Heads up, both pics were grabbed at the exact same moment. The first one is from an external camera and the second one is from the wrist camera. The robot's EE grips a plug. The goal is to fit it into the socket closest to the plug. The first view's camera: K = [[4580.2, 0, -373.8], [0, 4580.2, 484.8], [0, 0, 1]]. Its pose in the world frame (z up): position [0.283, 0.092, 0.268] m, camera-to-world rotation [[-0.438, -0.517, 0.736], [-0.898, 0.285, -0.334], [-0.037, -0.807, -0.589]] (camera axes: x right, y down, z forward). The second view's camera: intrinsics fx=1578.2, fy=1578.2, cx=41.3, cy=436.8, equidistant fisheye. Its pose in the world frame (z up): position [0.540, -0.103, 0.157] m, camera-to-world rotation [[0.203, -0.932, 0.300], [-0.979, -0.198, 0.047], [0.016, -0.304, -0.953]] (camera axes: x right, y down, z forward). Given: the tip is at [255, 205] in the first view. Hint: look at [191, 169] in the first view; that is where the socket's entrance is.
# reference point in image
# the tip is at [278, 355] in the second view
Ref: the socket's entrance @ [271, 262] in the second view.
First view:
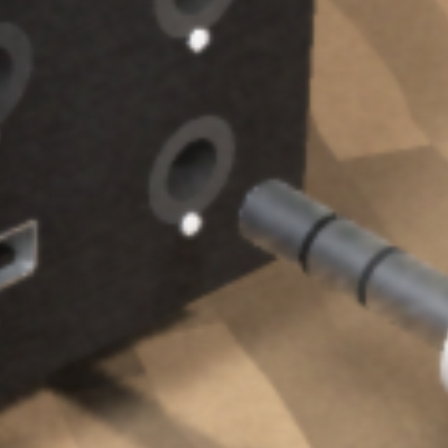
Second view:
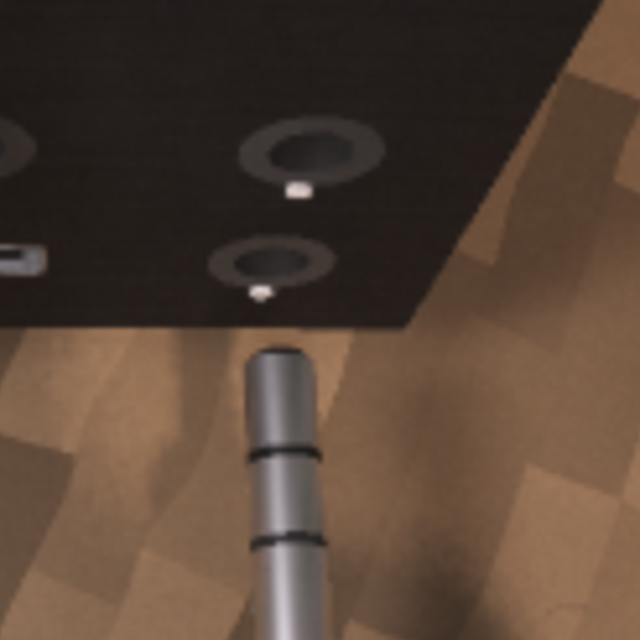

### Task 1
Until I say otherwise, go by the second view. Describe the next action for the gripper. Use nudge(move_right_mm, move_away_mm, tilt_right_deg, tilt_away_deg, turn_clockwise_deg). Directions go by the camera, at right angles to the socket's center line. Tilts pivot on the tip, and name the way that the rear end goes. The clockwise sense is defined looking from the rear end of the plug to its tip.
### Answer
nudge(-0.1, 0.0, 0, 0, 0)
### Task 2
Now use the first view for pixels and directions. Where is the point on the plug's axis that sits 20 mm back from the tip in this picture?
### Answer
[408, 293]
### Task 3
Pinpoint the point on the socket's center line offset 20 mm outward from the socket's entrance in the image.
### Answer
[339, 256]
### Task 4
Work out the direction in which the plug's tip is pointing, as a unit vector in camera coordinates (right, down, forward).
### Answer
[-0.62, -0.44, 0.65]
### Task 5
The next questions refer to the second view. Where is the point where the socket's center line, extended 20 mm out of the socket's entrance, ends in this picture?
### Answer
[282, 480]
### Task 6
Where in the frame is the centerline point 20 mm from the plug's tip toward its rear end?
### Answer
[290, 582]
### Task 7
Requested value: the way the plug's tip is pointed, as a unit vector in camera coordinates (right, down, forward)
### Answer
[-0.01, -0.95, 0.31]
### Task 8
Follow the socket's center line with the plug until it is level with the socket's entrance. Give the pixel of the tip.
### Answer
[272, 262]
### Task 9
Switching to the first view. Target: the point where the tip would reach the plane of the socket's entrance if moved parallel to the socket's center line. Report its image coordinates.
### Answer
[192, 168]
